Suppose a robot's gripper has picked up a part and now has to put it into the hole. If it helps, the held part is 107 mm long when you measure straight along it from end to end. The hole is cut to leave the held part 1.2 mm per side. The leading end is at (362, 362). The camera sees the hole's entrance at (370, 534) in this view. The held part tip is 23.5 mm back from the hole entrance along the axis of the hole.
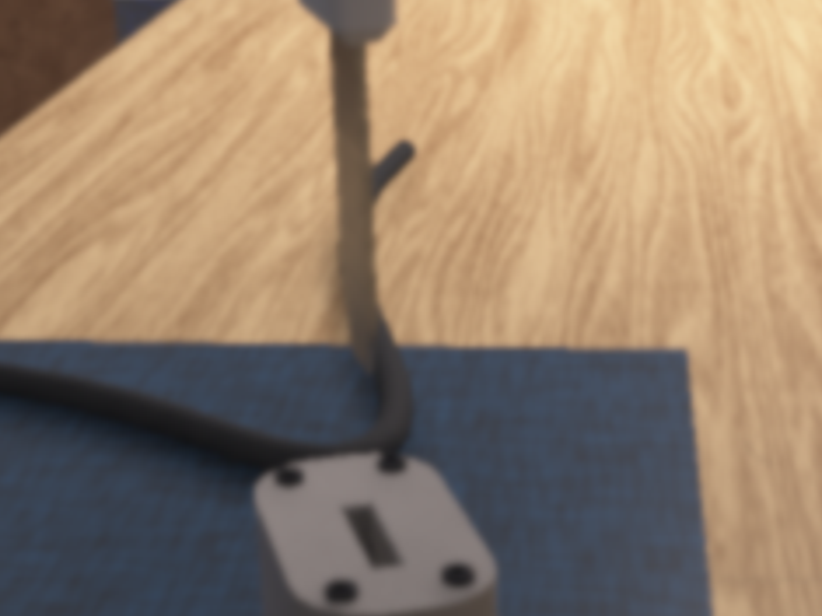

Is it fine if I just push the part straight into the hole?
Yes. It's lined up and straight, so guide it straight in.

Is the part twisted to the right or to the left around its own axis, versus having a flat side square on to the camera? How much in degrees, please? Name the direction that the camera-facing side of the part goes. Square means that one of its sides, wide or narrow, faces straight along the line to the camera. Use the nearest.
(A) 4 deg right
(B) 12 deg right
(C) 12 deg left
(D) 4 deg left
B
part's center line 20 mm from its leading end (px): (354, 207)
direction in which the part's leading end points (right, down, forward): [0.07, 0.96, 0.26]
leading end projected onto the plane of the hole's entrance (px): (370, 534)
